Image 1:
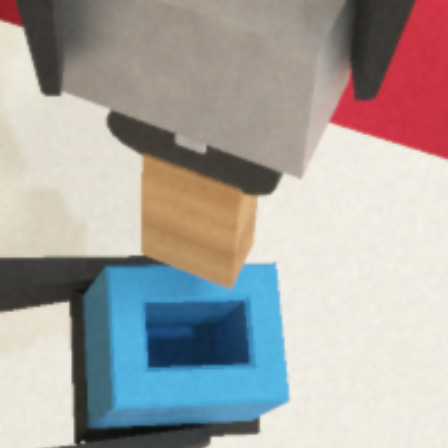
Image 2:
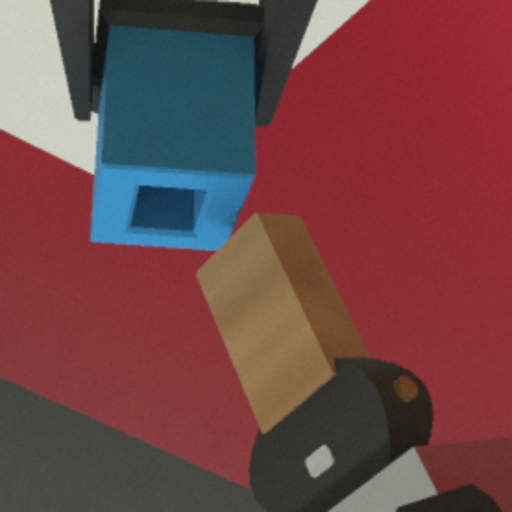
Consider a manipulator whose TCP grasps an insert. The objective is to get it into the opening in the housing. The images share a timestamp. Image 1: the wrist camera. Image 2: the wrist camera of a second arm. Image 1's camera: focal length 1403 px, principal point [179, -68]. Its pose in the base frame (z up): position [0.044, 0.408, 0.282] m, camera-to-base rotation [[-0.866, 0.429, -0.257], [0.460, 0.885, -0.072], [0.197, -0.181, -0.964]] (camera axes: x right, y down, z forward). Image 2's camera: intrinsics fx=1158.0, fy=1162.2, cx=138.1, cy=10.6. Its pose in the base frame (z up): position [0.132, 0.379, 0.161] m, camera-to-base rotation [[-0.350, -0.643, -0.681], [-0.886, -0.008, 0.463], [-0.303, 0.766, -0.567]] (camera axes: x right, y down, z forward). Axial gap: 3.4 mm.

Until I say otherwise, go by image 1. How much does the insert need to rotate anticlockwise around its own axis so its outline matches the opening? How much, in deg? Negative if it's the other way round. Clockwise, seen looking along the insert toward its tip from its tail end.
31
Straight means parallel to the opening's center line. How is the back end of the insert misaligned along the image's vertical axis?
Tilted up
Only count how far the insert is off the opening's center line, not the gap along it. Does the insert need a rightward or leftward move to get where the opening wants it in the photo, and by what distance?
Rightward, 0.8 mm
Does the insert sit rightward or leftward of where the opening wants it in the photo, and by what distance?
Leftward, 0.8 mm
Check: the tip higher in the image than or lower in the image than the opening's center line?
Higher
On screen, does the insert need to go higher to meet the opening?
No
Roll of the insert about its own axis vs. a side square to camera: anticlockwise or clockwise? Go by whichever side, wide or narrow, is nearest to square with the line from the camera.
Clockwise
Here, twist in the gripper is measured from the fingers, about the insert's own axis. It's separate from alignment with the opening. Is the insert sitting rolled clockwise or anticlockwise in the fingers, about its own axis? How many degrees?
Clockwise, 24°
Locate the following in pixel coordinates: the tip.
[197, 250]
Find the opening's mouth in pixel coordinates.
[198, 332]
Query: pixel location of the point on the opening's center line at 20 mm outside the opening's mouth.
[237, 300]
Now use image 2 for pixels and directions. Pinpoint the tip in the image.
[246, 243]
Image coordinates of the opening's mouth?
[167, 212]
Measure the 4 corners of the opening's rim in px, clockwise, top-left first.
[139, 187], [208, 192], [193, 235], [129, 231]
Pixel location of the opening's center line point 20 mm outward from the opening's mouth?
[163, 376]
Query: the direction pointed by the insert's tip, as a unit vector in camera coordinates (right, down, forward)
[-0.33, -0.71, 0.62]
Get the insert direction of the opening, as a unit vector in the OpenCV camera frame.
[0.04, -0.84, 0.55]
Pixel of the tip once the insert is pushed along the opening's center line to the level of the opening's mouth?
[246, 217]
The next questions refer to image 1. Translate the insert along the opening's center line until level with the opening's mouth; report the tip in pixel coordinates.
[191, 257]
